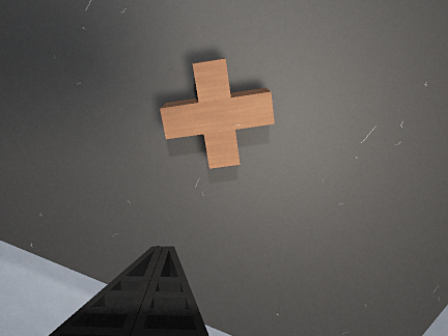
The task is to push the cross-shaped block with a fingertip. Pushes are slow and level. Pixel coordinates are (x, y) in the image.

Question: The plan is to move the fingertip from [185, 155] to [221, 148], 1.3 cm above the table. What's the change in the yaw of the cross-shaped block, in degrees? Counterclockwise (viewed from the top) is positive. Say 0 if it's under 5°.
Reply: 22
